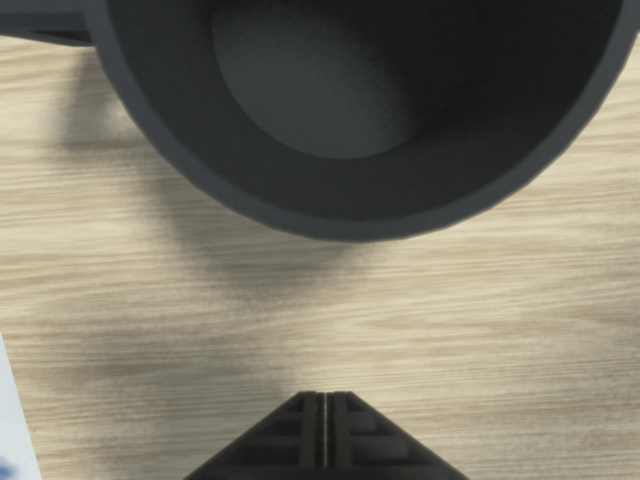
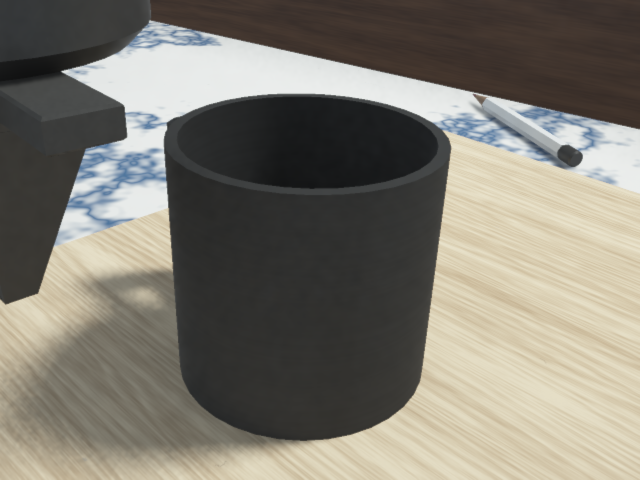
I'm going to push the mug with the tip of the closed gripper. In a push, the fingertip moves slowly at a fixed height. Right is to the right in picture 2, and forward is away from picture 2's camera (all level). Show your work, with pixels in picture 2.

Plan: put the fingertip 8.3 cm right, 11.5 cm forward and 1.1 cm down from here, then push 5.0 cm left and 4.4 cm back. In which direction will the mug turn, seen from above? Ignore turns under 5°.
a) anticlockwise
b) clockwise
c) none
Center of mass: [292, 263]
Path: [352, 157] to [204, 203]
Looking along the push, its line passes 3.1 cm right of the center of mass.
Pushing on the right turns it counterclockwise.
Answer: a
